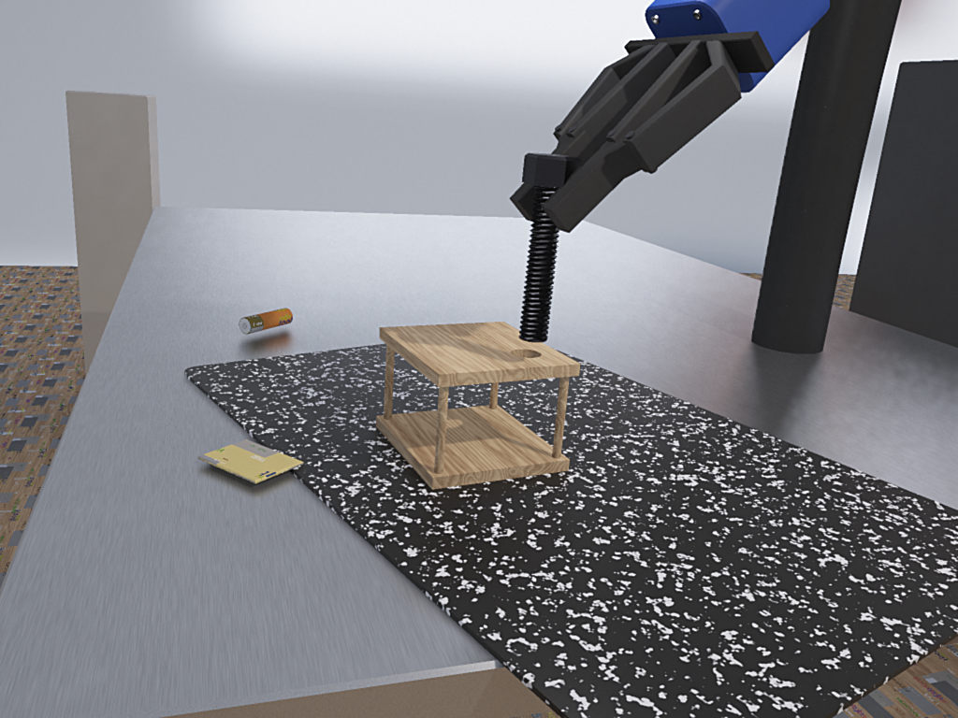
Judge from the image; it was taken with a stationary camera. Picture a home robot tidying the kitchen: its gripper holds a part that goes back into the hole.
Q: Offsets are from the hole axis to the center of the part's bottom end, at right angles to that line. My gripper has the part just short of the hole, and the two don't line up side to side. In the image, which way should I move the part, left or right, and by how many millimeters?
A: Left, 3 mm
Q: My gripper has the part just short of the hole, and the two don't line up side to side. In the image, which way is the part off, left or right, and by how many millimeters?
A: Right, 3 mm
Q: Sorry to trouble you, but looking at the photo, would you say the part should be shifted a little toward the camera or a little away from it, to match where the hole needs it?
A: away
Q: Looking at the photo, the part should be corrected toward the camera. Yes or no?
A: No
